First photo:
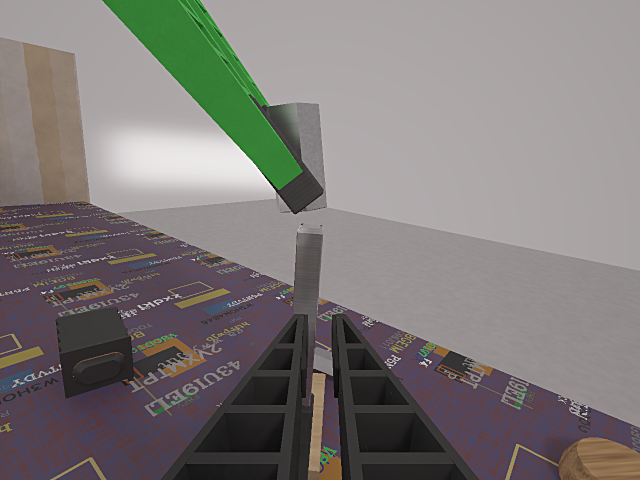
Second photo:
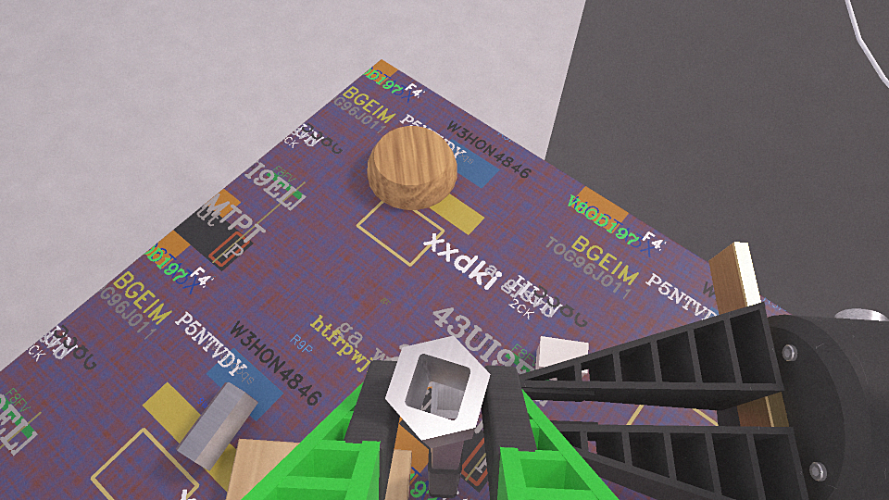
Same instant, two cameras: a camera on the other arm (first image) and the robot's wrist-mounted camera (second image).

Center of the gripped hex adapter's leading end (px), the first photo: (301, 208)
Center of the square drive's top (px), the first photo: (311, 226)
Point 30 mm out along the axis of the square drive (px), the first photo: (316, 141)
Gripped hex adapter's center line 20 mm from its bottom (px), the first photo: (296, 152)
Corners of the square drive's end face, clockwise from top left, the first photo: (301, 223), (322, 224), (321, 229), (299, 227)
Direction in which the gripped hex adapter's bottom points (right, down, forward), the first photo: [0.08, 0.97, 0.22]
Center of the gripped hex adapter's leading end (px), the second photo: (443, 407)
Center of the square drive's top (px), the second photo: (450, 397)
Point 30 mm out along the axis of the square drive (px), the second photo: (453, 357)
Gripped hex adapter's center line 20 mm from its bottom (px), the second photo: (440, 396)
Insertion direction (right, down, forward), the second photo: [0.00, 0.48, 0.88]
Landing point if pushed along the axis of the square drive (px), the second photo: (443, 413)
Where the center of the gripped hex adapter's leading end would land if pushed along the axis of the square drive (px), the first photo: (300, 224)
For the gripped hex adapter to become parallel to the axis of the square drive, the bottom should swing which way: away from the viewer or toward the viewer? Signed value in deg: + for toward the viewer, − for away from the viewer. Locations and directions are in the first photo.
-3
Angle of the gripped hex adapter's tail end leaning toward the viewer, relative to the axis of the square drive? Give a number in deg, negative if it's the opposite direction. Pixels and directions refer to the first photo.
-3
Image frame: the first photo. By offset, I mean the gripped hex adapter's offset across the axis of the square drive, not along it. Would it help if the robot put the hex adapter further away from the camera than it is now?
No
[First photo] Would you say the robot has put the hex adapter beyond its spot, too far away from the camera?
Yes
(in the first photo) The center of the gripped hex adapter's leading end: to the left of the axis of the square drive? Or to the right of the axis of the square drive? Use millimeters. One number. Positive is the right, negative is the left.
-3.9
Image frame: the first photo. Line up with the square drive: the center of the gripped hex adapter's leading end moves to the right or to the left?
Right
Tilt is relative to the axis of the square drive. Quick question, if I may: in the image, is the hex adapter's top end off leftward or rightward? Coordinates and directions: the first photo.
It is off 9° leftward.
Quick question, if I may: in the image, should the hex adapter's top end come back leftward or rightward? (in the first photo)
It should come back 9° rightward.
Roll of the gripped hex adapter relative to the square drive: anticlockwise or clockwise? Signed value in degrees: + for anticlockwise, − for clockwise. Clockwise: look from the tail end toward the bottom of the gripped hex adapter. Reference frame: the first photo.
-15
